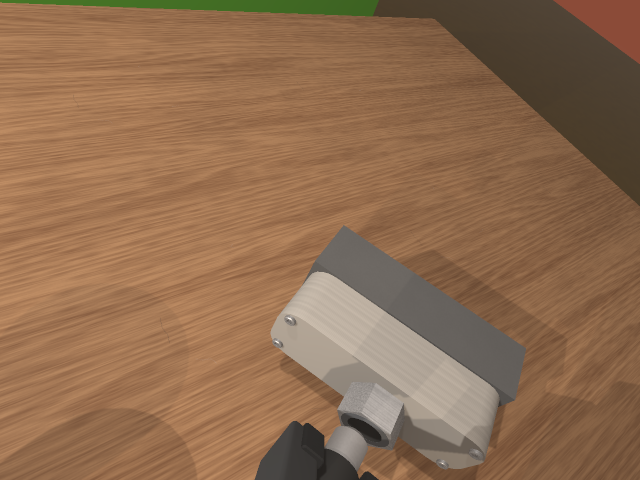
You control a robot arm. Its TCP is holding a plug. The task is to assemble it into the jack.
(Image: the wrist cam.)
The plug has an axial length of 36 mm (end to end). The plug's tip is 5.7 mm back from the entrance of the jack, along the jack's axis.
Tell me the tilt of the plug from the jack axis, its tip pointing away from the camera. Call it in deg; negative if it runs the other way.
12
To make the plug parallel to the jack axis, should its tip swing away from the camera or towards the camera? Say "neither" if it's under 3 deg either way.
Towards
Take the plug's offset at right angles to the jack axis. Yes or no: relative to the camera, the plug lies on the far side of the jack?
No
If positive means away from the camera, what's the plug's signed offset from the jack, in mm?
-3.5 mm
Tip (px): (353,436)
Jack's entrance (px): (364,430)
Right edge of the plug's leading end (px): (364,443)
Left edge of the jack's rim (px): (347,419)
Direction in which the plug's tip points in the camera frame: [0.49, -0.43, 0.76]
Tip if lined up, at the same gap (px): (358,443)
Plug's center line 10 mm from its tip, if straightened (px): (341,460)
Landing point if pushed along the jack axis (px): (359,422)
